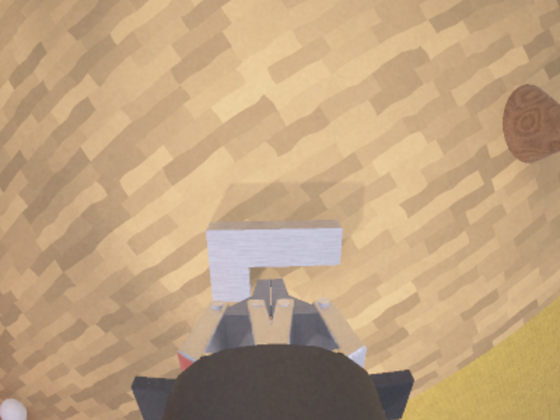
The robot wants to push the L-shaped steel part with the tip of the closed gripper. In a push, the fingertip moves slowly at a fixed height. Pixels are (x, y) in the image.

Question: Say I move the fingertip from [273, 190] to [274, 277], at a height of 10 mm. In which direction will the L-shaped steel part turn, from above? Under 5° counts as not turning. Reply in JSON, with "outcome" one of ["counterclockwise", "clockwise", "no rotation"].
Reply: {"outcome": "clockwise"}
